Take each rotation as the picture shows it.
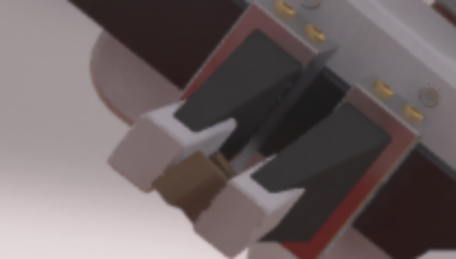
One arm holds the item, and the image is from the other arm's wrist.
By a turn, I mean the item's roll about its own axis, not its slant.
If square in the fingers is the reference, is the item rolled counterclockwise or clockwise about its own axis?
Clockwise

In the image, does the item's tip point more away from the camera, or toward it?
Toward
